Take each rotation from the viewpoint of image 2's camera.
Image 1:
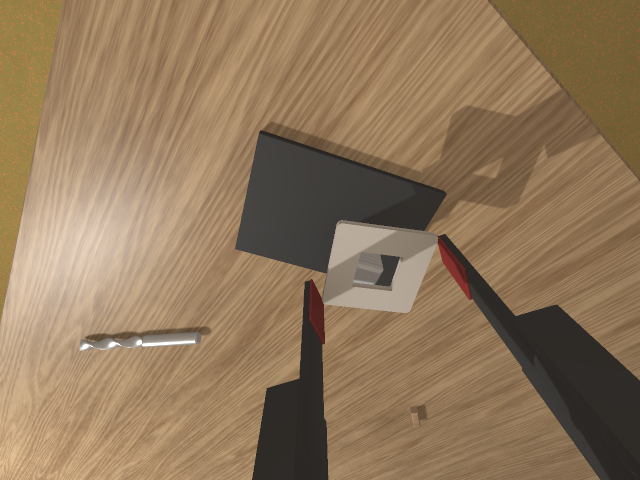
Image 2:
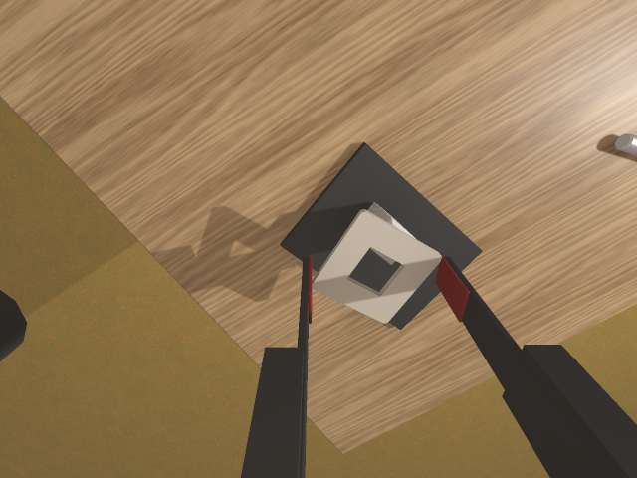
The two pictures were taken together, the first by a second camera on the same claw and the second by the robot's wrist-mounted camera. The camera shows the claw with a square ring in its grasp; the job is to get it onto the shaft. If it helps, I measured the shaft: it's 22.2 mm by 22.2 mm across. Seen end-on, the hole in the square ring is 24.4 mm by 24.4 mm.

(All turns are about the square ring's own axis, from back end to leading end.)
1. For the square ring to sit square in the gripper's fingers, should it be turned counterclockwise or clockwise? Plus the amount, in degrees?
Counterclockwise, 31°

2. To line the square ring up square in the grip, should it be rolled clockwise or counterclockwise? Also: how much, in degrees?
Counterclockwise, 31°

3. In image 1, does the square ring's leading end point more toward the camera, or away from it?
Away
